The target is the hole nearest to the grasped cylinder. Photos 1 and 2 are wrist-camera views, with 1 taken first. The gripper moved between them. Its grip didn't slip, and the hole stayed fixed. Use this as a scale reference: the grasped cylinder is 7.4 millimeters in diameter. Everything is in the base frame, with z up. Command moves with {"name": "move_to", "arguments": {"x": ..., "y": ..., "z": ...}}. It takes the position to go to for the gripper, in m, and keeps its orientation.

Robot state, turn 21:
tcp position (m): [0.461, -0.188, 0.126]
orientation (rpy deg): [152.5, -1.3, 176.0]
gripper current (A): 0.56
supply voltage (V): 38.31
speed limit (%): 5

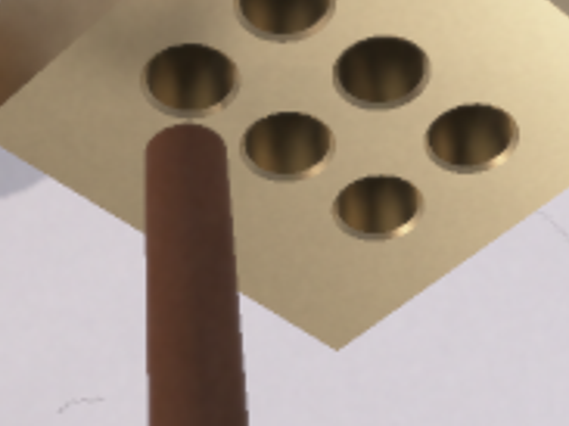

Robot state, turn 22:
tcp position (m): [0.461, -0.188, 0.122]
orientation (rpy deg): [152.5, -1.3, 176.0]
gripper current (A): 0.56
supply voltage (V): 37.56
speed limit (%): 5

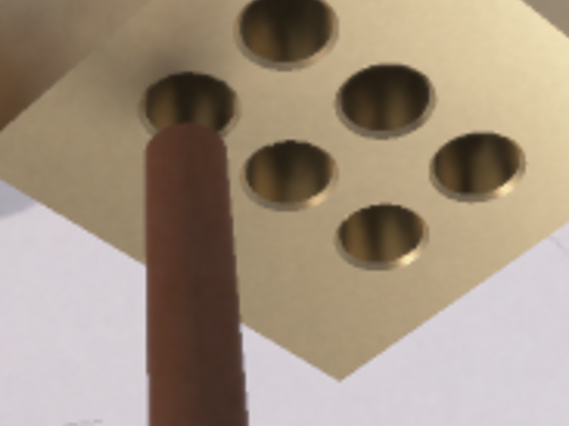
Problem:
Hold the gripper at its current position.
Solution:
{"name": "move_to", "arguments": {"x": 0.461, "y": -0.188, "z": 0.122}}

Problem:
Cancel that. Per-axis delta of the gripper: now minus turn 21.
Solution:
[0.000, 0.000, -0.004]

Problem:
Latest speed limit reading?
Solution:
5%
